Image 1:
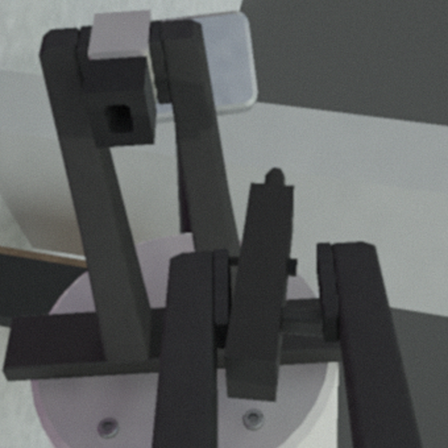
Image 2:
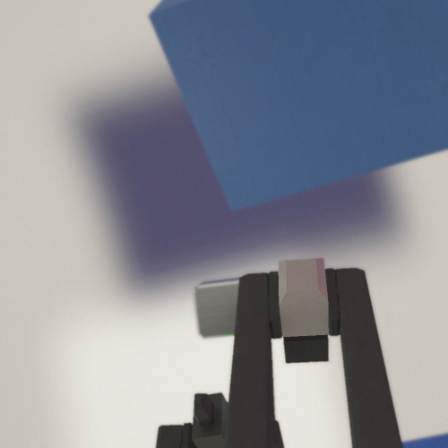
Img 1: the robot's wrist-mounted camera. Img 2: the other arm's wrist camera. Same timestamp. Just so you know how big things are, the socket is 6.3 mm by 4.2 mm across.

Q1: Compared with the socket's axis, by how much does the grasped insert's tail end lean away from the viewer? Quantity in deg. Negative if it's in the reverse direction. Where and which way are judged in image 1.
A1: 0.8
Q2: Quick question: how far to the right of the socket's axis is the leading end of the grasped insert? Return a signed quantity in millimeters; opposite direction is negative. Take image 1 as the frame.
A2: 27
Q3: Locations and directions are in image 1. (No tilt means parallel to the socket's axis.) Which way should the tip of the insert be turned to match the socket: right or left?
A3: Left
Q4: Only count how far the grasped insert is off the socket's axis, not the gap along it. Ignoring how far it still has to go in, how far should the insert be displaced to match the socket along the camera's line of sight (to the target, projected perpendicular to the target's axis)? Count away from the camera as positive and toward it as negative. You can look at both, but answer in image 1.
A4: -10 mm
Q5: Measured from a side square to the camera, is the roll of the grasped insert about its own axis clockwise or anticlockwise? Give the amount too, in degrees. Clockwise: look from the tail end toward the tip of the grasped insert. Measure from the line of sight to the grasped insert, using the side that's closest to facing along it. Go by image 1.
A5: anticlockwise, 4.8°
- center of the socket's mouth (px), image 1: (119,119)
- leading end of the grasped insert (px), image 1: (276,173)
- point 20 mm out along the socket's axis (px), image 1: (109,209)
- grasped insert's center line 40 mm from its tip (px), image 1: (251,374)
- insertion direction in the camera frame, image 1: [-0.02, -0.71, 0.70]
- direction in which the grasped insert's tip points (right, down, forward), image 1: [0.12, -0.72, 0.69]
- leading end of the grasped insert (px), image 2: (197,398)
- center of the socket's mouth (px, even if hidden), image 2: (305,340)
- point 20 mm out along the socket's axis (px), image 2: (308,384)
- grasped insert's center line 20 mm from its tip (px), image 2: (221,438)
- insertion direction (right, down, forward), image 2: [-0.08, -0.73, -0.68]
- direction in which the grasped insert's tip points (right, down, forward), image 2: [-0.22, -0.71, -0.67]
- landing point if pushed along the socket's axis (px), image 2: (195,392)
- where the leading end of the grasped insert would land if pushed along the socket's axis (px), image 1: (275,162)
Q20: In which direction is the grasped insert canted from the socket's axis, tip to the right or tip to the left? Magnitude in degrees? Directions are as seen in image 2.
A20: left, 8.1°
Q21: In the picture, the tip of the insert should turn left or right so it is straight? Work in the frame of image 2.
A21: right
